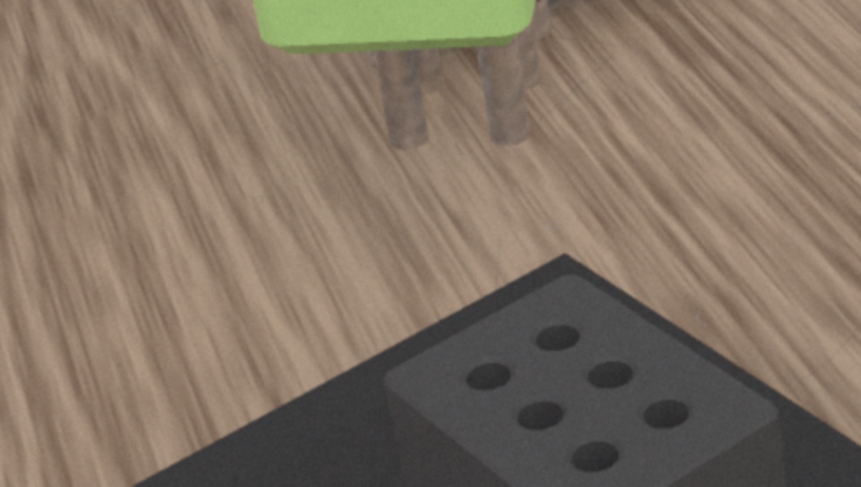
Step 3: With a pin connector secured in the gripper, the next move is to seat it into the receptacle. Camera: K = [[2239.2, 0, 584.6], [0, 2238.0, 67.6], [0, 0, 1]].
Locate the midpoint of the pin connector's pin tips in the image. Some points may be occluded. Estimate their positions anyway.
[472, 82]
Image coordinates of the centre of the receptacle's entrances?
[575, 391]
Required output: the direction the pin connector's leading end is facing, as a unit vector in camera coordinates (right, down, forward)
[0.10, 0.85, 0.51]
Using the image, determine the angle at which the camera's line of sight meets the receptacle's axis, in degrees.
52°
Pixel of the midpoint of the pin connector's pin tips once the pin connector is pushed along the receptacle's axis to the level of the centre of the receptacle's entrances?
[528, 420]
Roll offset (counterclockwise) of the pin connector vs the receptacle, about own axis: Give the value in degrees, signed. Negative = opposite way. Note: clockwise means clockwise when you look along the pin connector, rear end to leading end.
-43
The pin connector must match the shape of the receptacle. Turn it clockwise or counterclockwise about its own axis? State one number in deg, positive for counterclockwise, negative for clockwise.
43
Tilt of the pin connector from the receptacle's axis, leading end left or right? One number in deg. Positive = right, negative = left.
-1
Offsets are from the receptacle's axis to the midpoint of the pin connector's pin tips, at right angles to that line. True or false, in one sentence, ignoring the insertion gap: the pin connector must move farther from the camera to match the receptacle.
True, it must move farther from the camera.
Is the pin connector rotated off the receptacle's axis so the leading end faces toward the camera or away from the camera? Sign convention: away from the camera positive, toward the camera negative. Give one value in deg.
1
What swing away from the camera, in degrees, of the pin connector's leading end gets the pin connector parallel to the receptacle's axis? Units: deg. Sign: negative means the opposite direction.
-1
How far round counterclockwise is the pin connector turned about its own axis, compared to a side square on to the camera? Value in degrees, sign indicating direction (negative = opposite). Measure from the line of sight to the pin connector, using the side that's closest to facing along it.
-12
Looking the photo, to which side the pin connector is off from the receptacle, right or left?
Left
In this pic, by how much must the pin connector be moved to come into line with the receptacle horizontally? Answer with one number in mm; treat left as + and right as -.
-4.5 mm
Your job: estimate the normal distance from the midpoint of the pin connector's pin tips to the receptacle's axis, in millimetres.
5.5 mm
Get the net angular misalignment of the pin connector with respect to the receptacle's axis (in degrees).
1°
